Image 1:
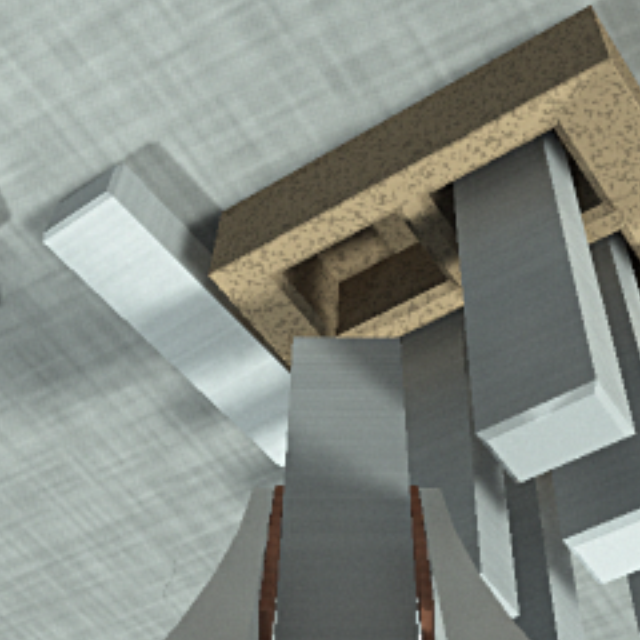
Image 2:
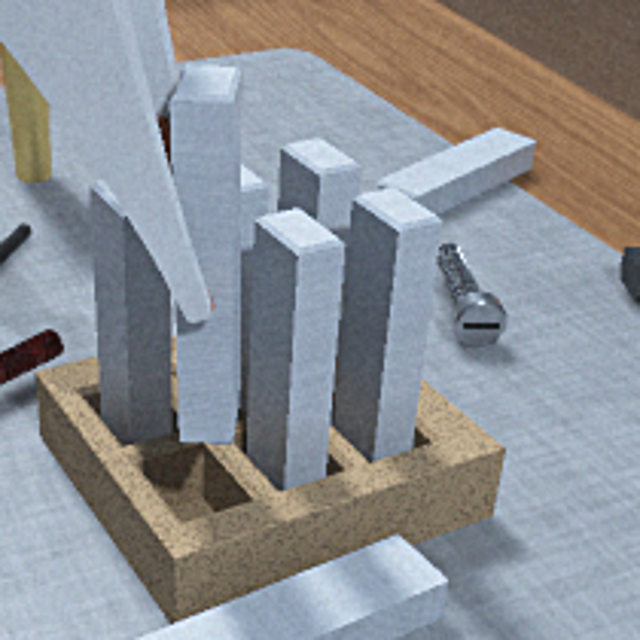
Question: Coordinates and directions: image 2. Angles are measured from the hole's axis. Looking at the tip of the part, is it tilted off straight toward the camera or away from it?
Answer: Toward
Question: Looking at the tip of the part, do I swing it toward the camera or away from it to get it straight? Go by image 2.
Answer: Away
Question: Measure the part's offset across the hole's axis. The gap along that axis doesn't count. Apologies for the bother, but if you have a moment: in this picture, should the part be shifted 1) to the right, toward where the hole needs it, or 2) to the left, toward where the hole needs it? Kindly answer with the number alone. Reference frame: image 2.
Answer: 2
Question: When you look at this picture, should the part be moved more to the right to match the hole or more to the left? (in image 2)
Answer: left
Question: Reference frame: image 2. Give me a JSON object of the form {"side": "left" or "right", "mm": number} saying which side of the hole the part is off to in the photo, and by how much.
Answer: {"side": "right", "mm": 3.5}
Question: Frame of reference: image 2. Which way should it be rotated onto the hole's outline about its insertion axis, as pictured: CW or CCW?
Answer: CCW
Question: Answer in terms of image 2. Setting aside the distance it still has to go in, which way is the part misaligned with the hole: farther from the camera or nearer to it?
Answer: Nearer
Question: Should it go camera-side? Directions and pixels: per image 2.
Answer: No.
